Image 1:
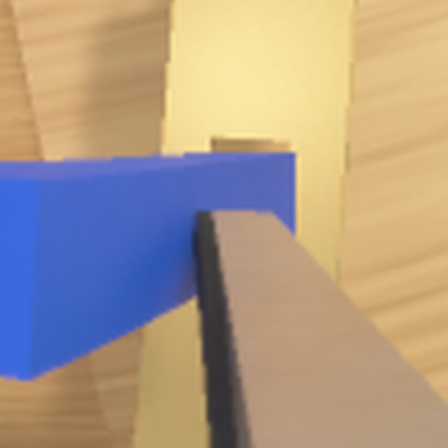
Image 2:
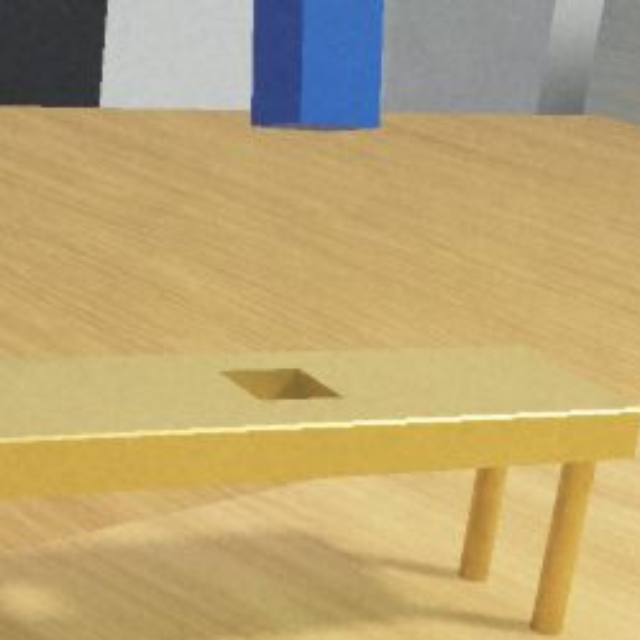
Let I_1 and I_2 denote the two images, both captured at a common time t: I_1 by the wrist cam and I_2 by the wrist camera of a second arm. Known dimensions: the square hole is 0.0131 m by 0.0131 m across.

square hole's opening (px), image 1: (247, 176)
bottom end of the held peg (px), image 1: (251, 196)
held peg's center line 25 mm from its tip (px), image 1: (200, 210)
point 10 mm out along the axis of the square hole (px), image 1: (247, 181)
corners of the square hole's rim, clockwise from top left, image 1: (211, 136), (288, 140), (282, 215), (205, 211)
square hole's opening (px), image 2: (280, 384)
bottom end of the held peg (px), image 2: (314, 127)
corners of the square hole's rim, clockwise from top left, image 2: (217, 370), (298, 368), (343, 397), (260, 400)
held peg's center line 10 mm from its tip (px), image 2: (316, 48)
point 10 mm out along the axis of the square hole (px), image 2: (289, 314)
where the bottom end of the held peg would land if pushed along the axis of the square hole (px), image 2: (281, 384)
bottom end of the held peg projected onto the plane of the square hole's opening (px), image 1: (248, 176)
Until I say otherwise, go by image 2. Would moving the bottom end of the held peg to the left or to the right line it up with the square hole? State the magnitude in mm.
0 mm
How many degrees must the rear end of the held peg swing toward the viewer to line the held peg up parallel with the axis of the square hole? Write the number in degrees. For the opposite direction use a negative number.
+12
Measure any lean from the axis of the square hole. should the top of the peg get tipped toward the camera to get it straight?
yes
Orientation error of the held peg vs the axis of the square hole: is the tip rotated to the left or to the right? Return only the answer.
right
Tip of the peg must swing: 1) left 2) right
1
